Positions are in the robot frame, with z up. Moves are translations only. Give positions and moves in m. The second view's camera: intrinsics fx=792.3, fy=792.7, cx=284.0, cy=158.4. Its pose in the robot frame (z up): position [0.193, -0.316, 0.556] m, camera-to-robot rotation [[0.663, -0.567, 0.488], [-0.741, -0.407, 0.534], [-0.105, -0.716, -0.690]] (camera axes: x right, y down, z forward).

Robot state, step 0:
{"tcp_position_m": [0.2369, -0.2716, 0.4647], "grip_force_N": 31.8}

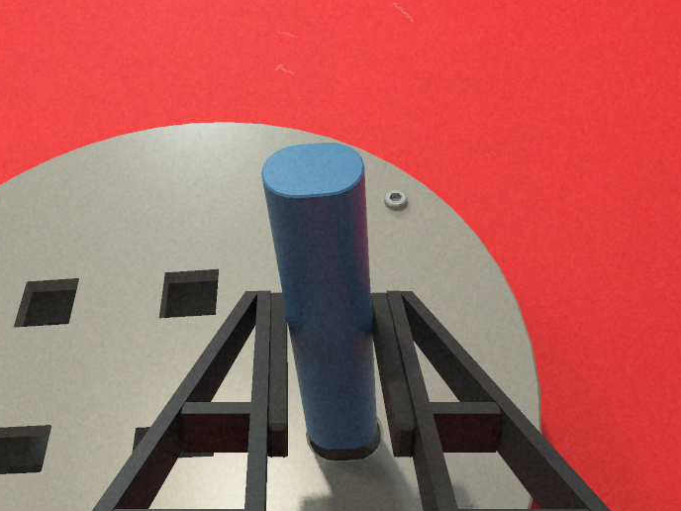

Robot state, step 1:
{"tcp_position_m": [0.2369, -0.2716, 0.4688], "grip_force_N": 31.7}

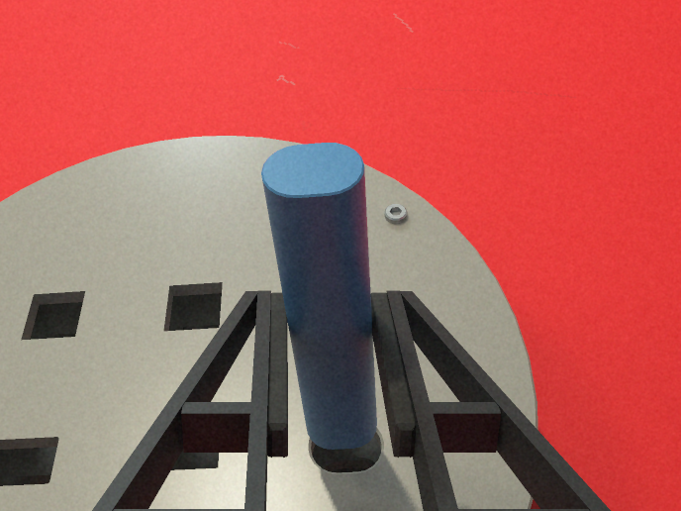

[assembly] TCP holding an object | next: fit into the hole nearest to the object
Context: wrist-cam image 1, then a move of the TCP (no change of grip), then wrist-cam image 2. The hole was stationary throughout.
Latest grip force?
31.7 N

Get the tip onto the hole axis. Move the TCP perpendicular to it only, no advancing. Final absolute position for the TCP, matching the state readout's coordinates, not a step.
[0.2376, -0.2714, 0.4688]

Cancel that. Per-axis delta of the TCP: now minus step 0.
[0.0000, 0.0000, 0.0041]

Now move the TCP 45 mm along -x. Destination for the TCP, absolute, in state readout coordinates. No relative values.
[0.1919, -0.2716, 0.4688]
